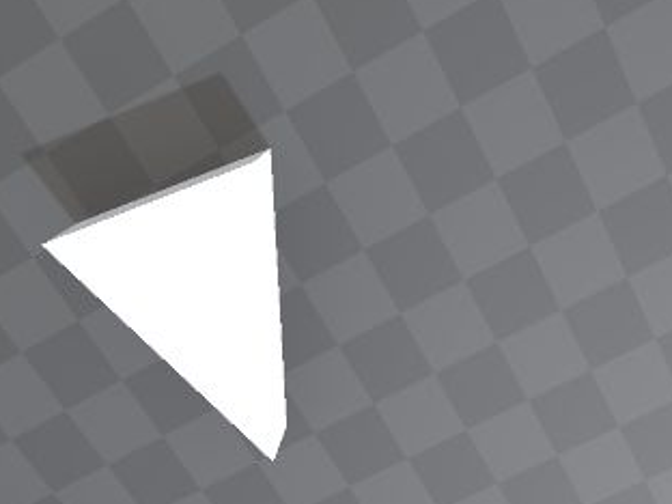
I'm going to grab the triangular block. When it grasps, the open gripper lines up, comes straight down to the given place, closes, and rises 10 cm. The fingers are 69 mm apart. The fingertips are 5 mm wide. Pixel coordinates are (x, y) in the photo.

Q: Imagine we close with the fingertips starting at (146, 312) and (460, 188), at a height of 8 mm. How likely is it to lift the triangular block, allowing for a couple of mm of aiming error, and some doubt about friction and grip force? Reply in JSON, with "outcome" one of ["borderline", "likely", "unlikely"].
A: {"outcome": "borderline"}
